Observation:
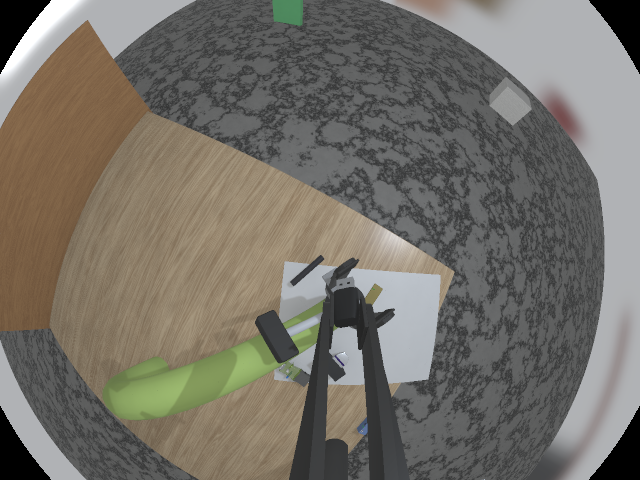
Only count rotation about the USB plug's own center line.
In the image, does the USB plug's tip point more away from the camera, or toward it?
Away
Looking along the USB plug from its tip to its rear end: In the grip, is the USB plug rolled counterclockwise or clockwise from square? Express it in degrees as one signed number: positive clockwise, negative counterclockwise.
22
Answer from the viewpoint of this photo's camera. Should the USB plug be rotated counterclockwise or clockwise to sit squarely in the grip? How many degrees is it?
Clockwise, 22°
